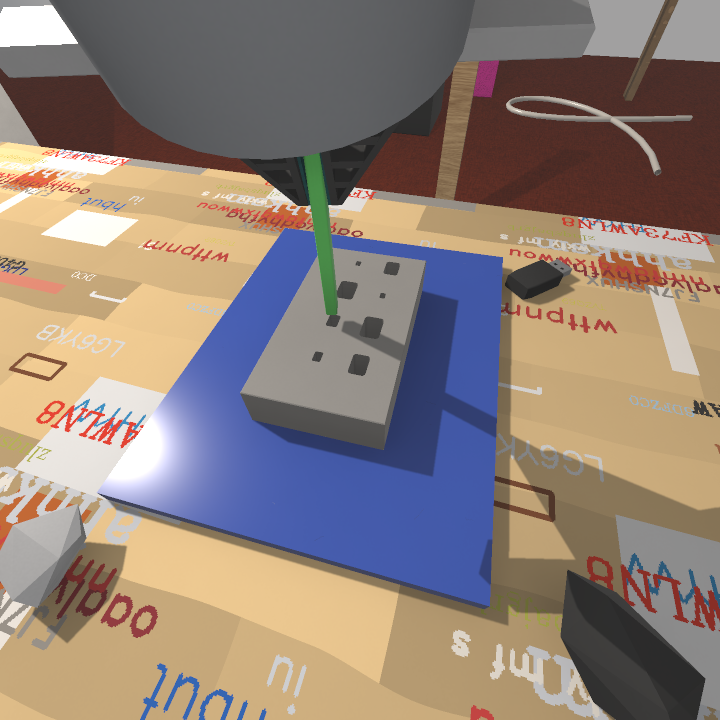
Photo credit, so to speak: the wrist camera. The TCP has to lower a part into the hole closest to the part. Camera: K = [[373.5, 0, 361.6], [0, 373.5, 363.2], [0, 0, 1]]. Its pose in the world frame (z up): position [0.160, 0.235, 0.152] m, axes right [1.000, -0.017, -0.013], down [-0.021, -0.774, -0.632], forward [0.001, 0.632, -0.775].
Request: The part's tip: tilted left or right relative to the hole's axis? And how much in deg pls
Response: right, 0.7°

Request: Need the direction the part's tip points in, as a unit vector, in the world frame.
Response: [0.00, 0.13, -0.99]

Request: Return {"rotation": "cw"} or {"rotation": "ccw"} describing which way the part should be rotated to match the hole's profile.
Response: {"rotation": "cw"}

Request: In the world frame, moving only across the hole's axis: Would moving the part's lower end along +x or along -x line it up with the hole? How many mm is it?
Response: 0.0 mm

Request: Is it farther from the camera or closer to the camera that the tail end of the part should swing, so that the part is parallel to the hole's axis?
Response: farther

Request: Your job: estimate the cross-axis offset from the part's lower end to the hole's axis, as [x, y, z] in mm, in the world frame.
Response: [0.0, 0.1, 0.0]

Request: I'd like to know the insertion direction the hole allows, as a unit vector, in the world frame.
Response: [0.00, 0.00, -1.00]

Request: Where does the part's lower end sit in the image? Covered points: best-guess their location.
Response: [332, 308]

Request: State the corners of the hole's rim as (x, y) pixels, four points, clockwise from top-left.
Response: [330, 314], [341, 315], [336, 327], [325, 325]

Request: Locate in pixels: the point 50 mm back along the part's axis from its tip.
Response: [320, 212]

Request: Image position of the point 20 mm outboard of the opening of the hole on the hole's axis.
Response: [329, 286]

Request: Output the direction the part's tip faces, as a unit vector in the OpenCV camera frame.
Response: [0.01, 0.52, 0.85]

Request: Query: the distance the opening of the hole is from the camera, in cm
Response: 17.7 cm

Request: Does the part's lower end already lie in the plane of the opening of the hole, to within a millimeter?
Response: no

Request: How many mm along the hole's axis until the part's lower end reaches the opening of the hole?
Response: 7.9 mm

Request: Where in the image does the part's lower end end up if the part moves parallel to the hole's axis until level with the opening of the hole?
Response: [333, 320]

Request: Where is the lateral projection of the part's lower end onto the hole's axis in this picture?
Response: [332, 308]
